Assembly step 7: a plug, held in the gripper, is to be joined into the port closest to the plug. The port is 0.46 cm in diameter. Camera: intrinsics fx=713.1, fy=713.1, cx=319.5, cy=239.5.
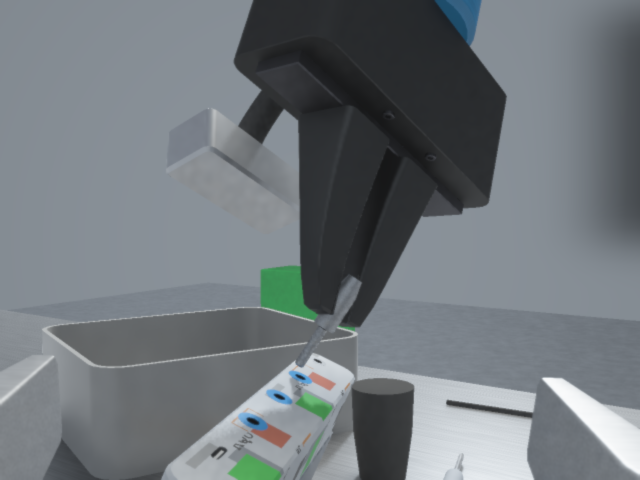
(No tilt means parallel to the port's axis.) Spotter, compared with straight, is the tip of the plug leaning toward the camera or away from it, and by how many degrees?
Toward the camera, 9.8°

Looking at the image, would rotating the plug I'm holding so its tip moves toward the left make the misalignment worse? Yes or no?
Yes

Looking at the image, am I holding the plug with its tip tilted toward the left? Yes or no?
Yes

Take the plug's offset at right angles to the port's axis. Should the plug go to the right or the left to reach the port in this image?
The right
